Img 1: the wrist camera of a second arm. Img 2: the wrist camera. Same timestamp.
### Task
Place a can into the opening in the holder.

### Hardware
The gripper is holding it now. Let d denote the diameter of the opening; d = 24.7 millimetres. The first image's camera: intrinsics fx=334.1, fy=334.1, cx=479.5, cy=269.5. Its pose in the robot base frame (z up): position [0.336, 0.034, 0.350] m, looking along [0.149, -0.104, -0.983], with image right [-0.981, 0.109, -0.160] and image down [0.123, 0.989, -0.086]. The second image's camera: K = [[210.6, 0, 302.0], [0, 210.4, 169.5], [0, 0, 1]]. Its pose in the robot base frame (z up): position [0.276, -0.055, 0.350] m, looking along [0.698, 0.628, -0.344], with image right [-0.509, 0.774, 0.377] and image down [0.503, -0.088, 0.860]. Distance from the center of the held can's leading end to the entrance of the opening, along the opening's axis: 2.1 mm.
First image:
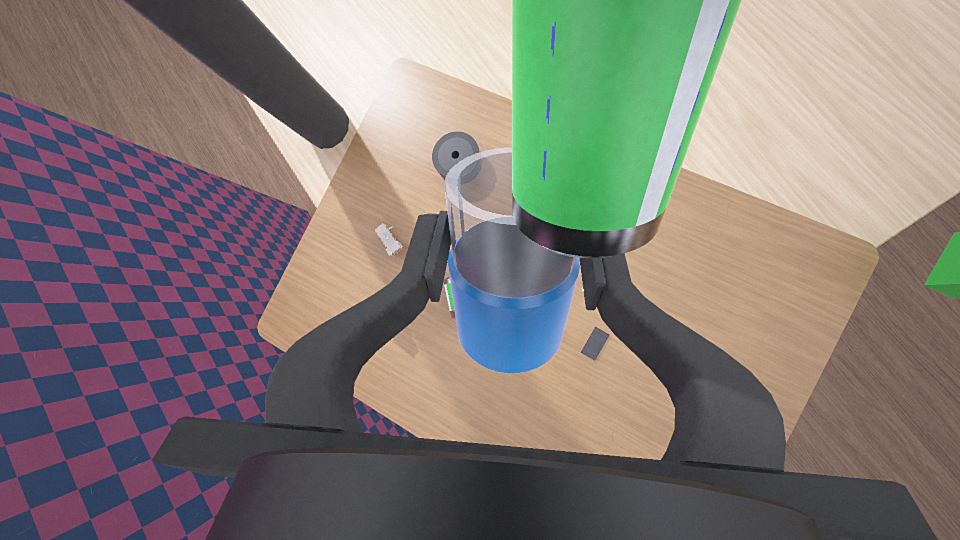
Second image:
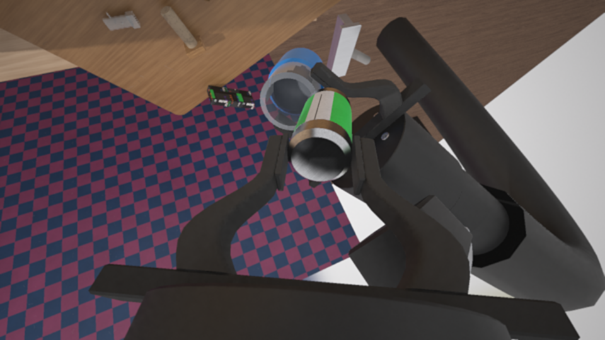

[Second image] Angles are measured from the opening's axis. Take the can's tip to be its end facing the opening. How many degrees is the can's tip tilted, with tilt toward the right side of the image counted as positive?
3°
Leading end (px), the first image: [581, 221]
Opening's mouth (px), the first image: [516, 180]
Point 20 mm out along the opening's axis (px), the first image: [522, 71]
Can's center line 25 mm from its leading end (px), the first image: [611, 39]
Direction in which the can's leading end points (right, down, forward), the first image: [0.07, 0.74, 0.67]
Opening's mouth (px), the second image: [289, 103]
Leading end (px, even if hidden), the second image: [327, 109]
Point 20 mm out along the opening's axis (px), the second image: [281, 122]
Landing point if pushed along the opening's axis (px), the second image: [327, 107]
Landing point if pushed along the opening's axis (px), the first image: [578, 231]
